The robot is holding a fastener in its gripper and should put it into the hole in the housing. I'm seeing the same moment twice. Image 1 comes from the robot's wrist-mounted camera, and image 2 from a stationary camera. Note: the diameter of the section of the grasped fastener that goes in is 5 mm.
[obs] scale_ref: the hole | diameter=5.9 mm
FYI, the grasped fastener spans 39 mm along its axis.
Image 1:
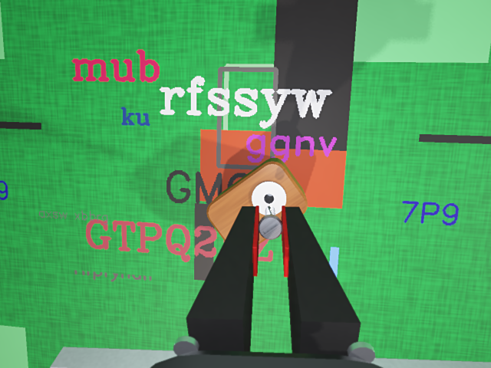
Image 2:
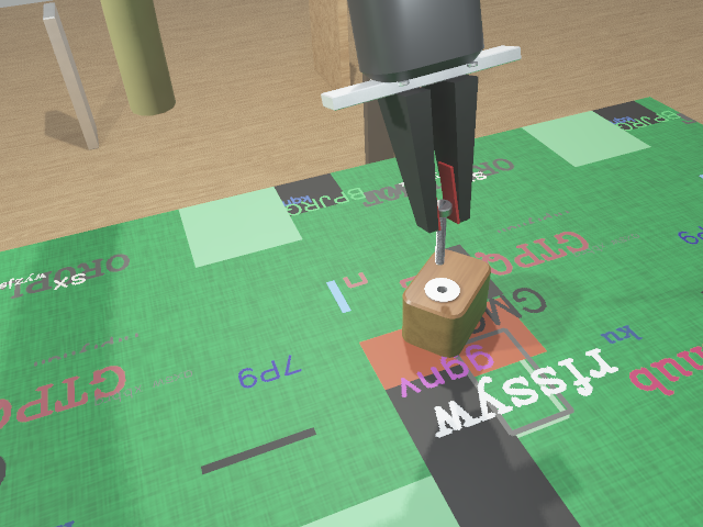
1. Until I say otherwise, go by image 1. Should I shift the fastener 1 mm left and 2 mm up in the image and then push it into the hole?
Not yet. Tilt the fastener's rear end 2 deg left and 3 deg down in the image, pivoting on its leading end. Then make that move, and push it straight in.

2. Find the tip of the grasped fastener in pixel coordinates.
(270, 210)

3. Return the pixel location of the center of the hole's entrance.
(269, 198)

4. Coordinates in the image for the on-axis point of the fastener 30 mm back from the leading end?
(270, 223)

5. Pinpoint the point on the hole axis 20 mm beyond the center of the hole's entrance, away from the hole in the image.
(267, 206)

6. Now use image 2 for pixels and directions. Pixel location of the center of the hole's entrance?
(442, 289)

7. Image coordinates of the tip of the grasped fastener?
(439, 262)

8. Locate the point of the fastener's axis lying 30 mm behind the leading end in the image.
(441, 219)

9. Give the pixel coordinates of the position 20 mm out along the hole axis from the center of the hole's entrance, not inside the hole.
(444, 261)

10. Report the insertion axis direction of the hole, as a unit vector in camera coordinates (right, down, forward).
[0.05, 0.78, 0.62]

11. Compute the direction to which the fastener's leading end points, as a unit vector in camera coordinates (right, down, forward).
[0.07, 0.74, 0.67]

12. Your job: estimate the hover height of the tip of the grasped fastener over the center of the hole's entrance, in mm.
18 mm

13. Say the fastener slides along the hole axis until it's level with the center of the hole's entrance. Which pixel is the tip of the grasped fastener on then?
(438, 287)

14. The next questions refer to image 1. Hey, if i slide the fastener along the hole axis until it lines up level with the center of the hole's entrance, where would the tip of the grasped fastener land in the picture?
(271, 202)
